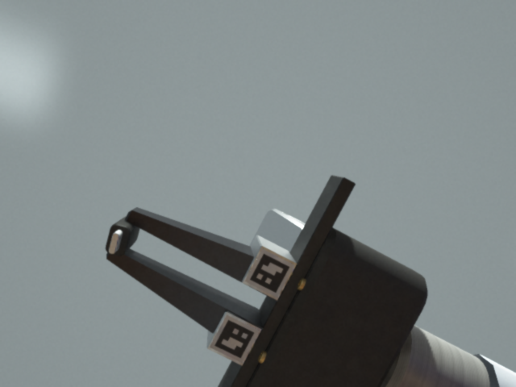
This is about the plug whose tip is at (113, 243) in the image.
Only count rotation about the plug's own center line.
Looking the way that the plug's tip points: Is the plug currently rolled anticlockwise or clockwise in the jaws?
clockwise
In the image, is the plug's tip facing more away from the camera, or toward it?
toward
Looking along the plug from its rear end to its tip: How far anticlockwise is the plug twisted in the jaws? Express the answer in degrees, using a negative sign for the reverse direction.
-13
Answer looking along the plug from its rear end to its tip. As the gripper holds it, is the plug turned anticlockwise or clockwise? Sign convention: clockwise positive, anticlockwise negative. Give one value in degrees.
13
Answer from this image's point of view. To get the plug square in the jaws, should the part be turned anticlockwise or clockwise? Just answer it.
clockwise
